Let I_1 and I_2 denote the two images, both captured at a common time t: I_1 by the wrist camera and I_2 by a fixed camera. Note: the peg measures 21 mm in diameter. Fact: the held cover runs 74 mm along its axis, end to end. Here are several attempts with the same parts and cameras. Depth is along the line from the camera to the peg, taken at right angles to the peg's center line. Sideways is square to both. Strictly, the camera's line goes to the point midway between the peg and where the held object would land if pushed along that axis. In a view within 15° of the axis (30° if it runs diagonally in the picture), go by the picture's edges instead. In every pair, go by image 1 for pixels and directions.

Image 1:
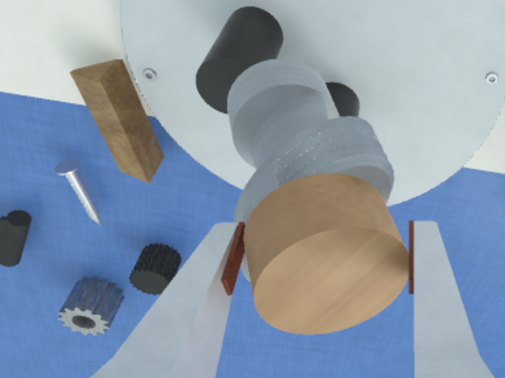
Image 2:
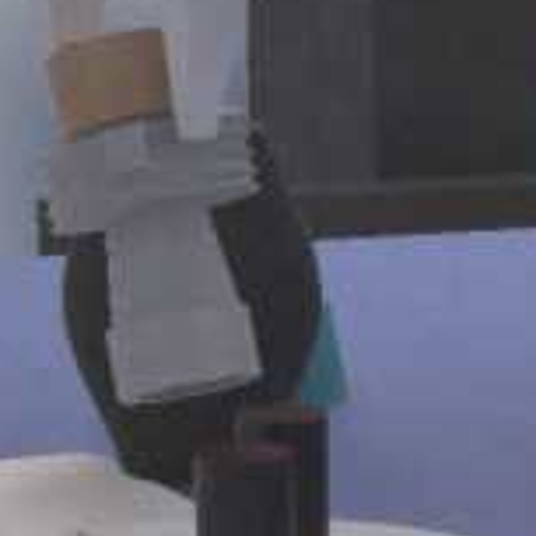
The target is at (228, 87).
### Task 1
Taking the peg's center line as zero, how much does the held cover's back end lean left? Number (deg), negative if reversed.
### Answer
-17
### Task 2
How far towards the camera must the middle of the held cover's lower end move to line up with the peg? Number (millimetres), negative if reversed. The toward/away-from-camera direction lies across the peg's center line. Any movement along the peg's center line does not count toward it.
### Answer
-9.3
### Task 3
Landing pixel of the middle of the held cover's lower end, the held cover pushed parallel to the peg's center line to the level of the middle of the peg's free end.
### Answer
(285, 87)
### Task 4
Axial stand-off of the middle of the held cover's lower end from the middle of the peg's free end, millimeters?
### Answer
10.7 mm

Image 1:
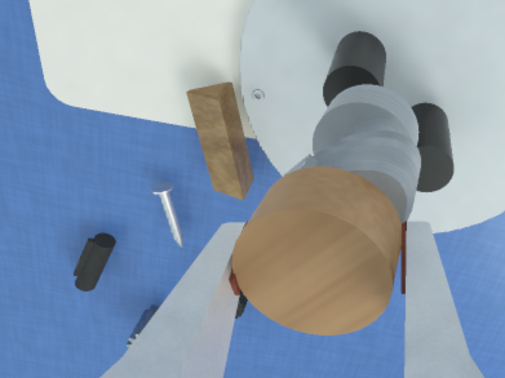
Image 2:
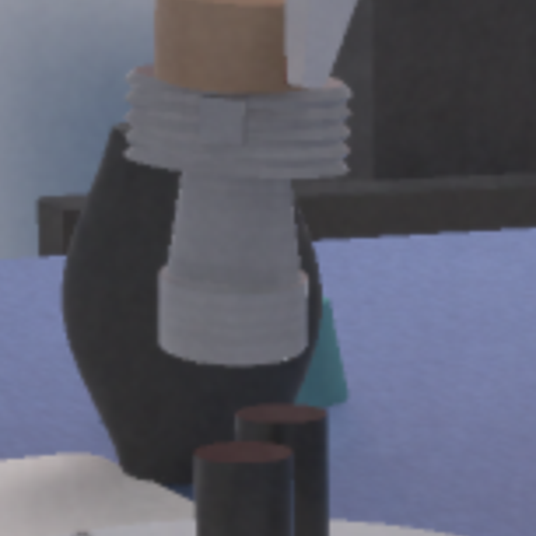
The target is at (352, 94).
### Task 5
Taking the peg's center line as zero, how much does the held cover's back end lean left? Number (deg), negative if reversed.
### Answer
6
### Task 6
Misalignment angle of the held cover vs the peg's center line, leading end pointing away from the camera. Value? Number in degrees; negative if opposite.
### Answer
0
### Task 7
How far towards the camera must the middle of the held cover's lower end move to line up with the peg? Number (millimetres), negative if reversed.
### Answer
1.6
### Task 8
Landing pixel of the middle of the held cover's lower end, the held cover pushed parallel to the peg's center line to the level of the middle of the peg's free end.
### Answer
(375, 103)
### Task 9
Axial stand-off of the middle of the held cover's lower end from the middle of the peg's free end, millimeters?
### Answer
21.4 mm

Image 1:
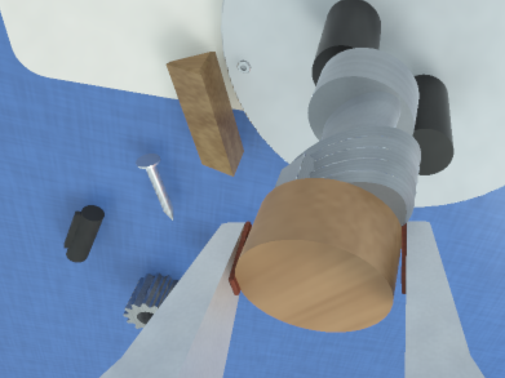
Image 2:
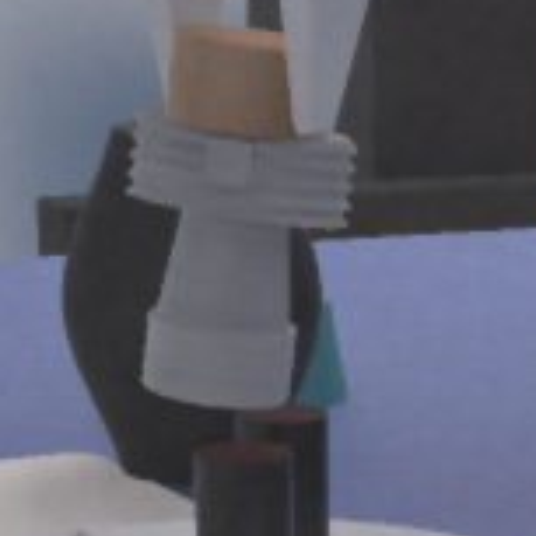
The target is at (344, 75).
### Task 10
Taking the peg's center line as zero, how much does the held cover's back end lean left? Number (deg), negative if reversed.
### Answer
5
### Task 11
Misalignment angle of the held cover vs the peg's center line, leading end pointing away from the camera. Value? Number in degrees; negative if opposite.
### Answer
-6
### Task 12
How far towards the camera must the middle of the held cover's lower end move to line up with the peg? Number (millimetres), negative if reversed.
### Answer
-2.4
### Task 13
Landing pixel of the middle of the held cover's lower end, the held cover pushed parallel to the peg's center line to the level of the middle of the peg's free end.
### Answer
(371, 74)
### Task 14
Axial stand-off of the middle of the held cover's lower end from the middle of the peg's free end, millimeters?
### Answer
12.0 mm

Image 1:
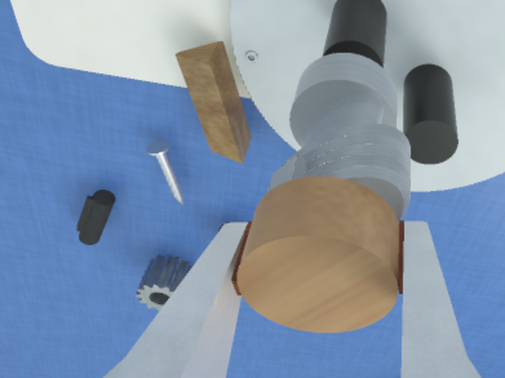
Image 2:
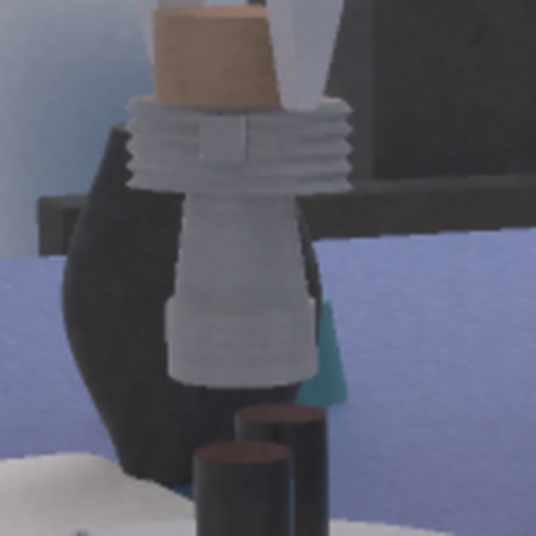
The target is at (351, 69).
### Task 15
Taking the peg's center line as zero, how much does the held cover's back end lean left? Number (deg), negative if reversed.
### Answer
0
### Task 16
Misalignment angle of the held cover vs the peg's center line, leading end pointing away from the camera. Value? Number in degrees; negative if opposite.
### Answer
0
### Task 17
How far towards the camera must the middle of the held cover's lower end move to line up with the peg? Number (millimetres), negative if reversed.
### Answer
0.0
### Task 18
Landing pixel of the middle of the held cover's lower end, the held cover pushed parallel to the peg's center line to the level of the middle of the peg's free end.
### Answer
(351, 69)
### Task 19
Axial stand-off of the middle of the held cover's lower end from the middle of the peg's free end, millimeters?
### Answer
16.8 mm

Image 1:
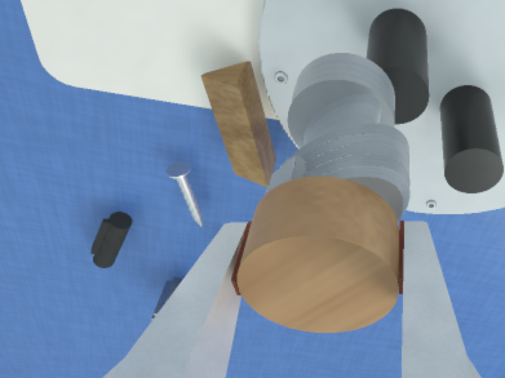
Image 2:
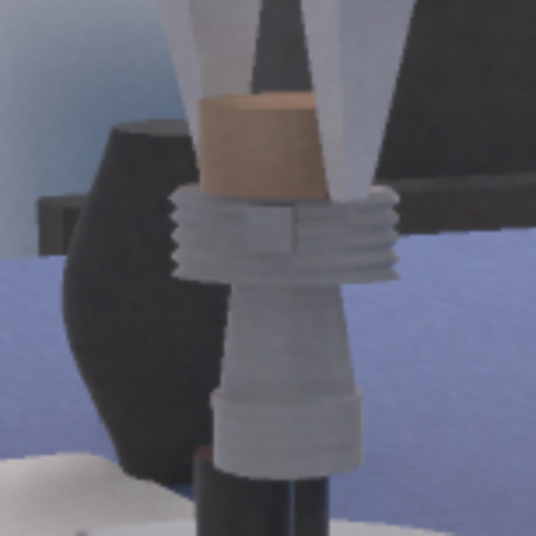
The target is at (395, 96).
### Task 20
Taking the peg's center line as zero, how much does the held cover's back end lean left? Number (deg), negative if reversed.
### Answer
-1
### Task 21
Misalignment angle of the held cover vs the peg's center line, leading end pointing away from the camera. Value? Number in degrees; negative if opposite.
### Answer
0
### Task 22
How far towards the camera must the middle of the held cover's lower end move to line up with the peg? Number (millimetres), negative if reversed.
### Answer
2.2
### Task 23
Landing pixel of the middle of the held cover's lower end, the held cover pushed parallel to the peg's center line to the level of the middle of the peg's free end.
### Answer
(345, 97)
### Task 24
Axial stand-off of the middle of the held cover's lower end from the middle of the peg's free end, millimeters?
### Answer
0.3 mm
